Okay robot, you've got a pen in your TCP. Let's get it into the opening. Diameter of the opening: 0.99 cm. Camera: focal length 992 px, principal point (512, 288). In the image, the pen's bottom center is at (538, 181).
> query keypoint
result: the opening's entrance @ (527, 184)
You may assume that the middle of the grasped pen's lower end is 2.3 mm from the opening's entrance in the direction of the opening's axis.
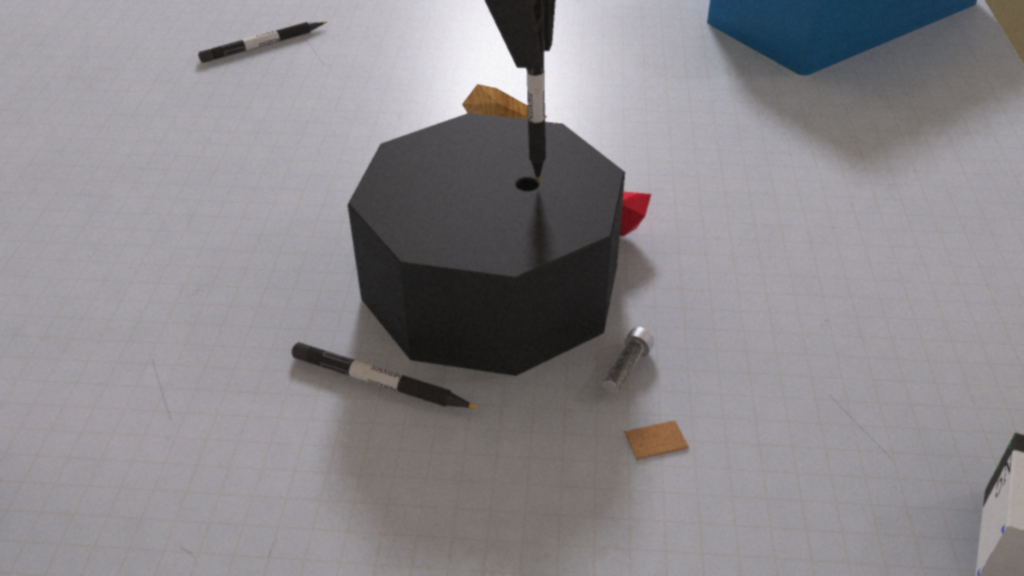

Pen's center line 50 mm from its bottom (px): (535, 91)
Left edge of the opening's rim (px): (516, 184)
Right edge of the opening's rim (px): (538, 184)
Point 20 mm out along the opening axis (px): (527, 147)
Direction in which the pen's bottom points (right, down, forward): [0.04, 0.67, 0.74]
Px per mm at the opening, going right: 2.2
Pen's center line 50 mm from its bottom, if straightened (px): (539, 83)
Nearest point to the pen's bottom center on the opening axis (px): (527, 179)
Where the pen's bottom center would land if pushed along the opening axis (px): (538, 185)
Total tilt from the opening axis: 6 degrees
